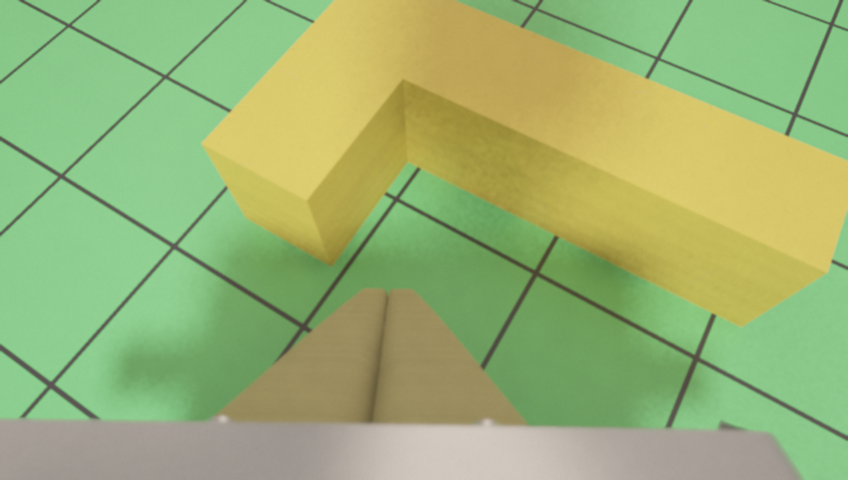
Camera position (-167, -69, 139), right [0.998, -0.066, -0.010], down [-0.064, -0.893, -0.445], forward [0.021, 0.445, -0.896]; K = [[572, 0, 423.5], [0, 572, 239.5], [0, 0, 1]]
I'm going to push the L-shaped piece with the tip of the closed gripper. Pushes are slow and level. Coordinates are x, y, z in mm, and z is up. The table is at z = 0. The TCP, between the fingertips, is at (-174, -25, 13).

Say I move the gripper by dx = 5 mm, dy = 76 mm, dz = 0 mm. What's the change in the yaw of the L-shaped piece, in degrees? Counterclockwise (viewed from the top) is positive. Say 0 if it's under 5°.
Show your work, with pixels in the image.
The push goes from (389, 314) to (395, 65).
In the image, it goes mostly up.
The center of mass is at (495, 143). Projected to the push's height, it's at (493, 154).
The push's line passes left of the center of mass.
Pushing up, left of the center of mass, turns it clockwise.
Answer: -20
